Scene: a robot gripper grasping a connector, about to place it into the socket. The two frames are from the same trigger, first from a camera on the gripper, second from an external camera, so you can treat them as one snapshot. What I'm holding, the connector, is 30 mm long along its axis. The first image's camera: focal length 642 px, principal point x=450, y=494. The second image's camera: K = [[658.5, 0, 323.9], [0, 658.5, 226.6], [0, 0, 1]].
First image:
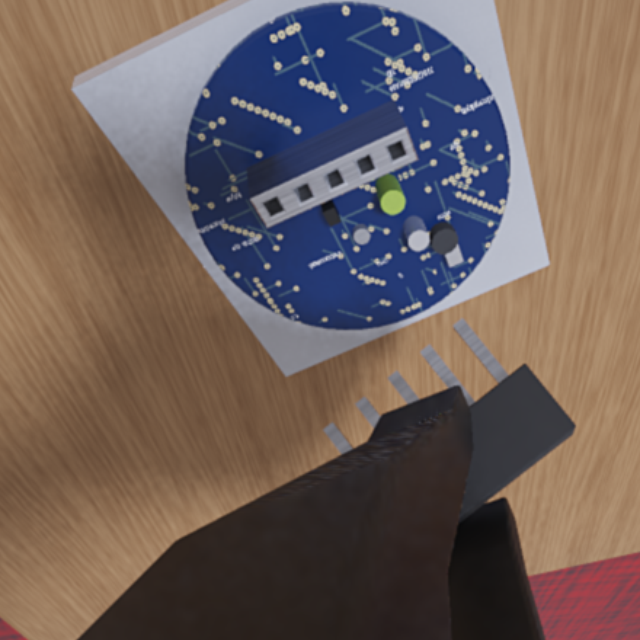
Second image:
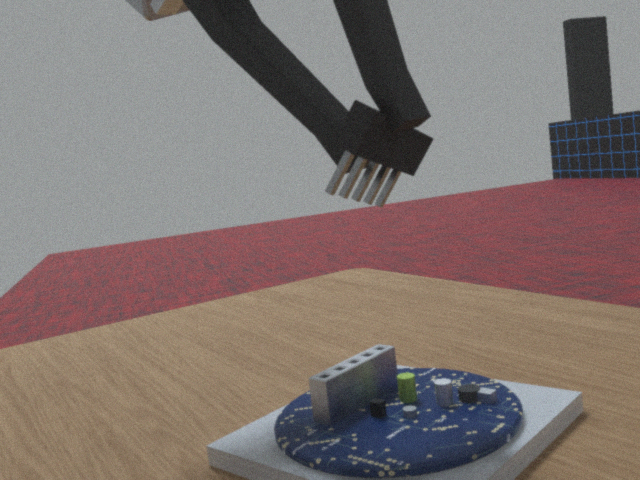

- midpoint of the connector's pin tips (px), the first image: x=393, y=375
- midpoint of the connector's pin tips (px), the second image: x=355, y=200
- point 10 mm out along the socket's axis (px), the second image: x=350, y=334
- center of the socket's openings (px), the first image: x=334, y=180
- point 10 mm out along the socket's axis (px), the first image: x=340, y=201
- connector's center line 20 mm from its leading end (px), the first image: x=455, y=455
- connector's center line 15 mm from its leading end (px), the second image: x=375, y=160
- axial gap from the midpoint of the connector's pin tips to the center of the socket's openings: 58.3 mm
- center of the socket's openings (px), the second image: x=353, y=360
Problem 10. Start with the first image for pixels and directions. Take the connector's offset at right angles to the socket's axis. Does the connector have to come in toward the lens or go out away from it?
in
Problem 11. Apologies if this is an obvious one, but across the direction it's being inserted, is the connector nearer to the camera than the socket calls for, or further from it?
further
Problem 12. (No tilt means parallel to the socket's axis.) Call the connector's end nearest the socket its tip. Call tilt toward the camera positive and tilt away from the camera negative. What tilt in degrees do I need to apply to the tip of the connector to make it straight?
-28°
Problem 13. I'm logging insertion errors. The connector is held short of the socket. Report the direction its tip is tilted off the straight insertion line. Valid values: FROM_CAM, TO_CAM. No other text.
TO_CAM
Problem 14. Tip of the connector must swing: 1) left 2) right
2
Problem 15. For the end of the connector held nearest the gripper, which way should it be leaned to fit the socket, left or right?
left
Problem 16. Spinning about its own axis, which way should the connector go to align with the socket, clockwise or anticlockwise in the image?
It should go clockwise.
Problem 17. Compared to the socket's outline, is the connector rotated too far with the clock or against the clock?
against
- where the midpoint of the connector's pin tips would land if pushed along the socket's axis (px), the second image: x=374, y=365
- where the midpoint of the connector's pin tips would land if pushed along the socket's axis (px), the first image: x=350, y=220
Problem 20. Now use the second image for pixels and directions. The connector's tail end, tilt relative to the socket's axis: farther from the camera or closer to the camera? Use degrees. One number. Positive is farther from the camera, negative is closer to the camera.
-7
